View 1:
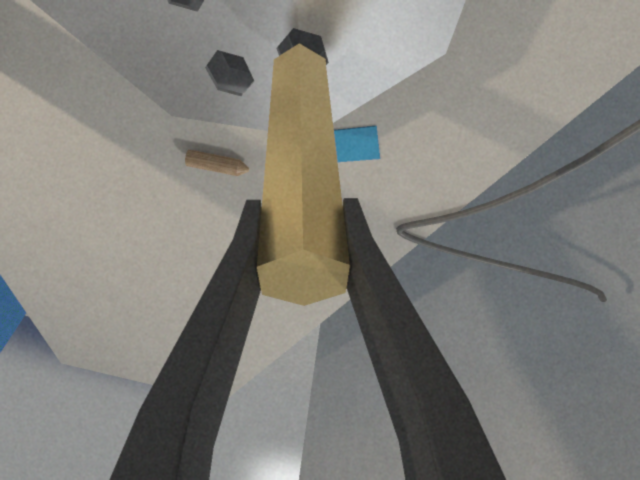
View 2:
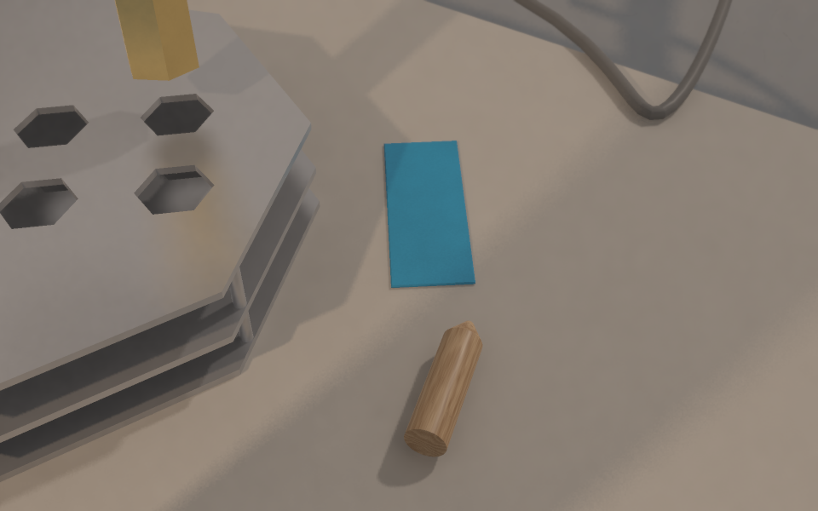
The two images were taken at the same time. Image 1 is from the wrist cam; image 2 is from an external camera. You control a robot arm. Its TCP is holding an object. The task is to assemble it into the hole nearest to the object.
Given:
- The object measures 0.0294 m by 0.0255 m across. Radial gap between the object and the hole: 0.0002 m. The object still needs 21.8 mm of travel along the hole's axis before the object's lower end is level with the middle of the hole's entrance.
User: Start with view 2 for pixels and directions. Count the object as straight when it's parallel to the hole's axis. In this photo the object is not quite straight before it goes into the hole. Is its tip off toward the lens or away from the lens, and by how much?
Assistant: Toward the lens, 11°
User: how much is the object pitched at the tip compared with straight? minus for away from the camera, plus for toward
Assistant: +11°
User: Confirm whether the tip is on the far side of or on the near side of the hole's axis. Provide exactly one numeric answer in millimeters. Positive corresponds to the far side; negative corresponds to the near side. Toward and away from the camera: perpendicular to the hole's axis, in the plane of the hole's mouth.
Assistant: 2.8
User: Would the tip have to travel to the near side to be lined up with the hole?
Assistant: yes
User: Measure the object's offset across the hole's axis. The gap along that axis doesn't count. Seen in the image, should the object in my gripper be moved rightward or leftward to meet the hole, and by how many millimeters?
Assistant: Rightward, 0.8 mm
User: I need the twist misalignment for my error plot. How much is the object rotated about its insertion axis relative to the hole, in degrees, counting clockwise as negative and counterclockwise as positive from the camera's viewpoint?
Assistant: -19°
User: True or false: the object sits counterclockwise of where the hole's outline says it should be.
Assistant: False.
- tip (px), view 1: [299, 73]
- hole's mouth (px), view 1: [302, 55]
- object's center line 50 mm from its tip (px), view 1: [300, 130]
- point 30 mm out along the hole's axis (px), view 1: [293, 86]
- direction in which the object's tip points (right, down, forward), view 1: [-0.03, -0.76, 0.64]
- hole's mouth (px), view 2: [177, 114]
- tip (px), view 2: [164, 66]
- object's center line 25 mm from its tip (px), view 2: [151, 4]
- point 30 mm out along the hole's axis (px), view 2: [162, 51]
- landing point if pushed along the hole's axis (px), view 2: [174, 110]
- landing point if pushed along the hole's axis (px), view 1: [306, 52]
